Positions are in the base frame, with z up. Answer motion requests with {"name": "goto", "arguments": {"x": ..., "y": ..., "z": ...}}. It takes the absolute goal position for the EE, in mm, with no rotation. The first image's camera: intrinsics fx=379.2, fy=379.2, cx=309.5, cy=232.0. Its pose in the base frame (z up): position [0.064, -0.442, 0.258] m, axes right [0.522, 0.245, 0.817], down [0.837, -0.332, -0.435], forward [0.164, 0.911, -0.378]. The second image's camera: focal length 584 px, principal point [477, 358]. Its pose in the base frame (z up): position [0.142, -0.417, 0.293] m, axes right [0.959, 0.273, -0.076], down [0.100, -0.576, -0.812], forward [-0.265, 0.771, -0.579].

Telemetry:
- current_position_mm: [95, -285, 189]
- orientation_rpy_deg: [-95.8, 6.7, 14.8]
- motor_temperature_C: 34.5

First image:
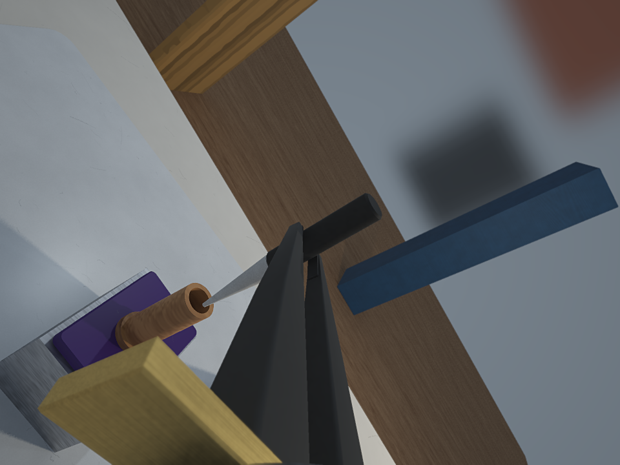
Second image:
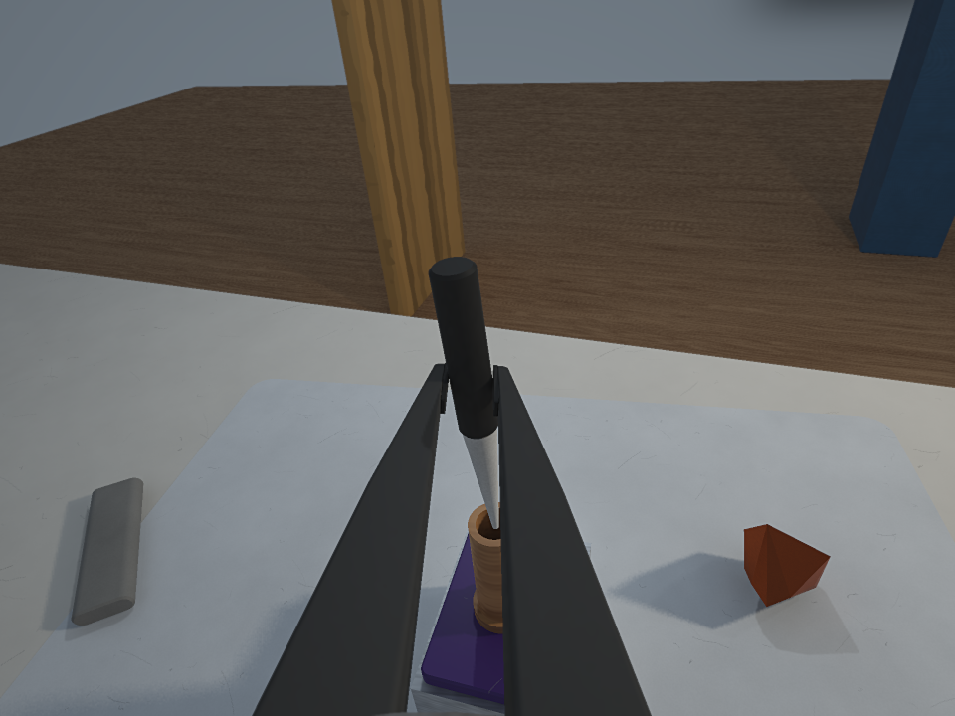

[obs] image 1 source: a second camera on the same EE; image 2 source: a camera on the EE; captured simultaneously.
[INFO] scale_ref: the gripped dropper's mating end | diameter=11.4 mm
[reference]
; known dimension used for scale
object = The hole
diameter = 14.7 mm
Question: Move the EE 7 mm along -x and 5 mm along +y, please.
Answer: {"name": "goto", "arguments": {"x": 88, "y": -280, "z": 189}}
